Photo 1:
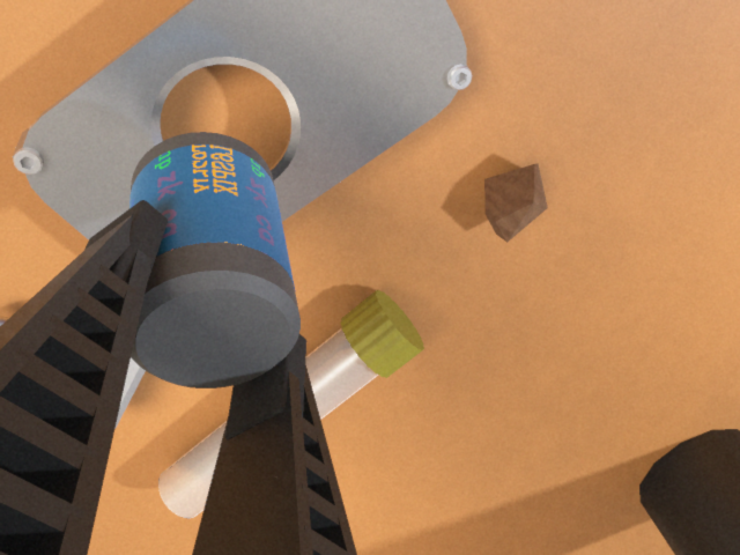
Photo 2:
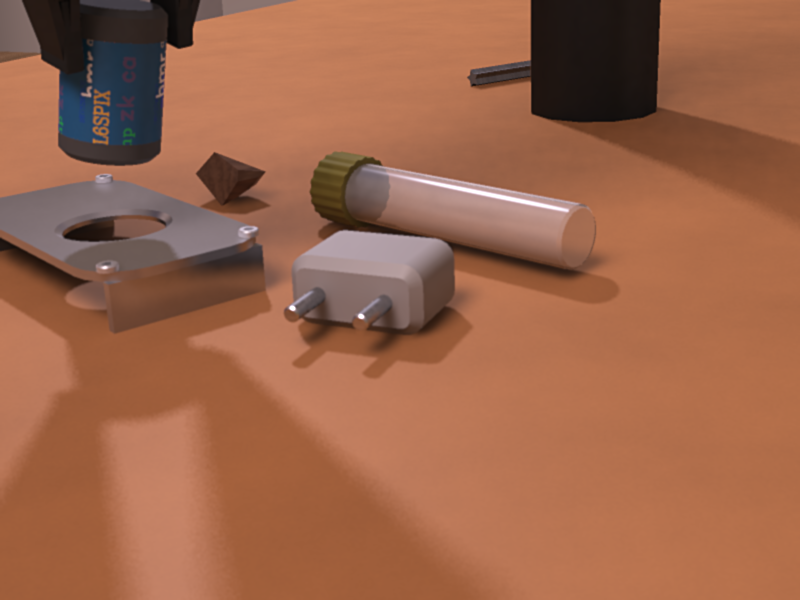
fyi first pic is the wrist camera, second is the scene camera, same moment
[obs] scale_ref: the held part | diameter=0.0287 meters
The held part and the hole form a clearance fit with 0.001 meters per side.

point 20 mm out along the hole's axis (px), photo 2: x=106, y=159
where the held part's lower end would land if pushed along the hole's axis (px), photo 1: x=199, y=141
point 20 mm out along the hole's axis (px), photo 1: x=235, y=167
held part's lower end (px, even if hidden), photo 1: x=204, y=186
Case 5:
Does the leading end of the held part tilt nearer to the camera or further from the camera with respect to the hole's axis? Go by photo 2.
further
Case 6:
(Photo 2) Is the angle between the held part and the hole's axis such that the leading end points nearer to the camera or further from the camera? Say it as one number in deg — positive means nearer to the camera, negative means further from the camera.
-3
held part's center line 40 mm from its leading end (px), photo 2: x=114, y=13
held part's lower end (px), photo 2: x=109, y=154
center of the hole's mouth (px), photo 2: x=114, y=224
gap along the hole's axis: 22.9 mm
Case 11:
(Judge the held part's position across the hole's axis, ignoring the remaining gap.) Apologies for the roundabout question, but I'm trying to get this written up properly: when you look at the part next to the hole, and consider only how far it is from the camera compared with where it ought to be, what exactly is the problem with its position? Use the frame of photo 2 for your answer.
It's too close to the camera
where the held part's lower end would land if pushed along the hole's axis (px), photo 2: x=118, y=230
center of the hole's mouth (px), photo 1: x=228, y=130
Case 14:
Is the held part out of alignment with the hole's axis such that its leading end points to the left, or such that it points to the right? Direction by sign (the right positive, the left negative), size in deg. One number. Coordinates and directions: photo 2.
-9
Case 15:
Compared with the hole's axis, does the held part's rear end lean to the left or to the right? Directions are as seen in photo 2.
right
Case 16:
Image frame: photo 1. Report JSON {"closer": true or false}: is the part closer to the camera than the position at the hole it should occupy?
{"closer": false}
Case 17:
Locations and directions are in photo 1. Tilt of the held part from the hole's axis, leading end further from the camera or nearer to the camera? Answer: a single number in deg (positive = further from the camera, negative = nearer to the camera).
-9
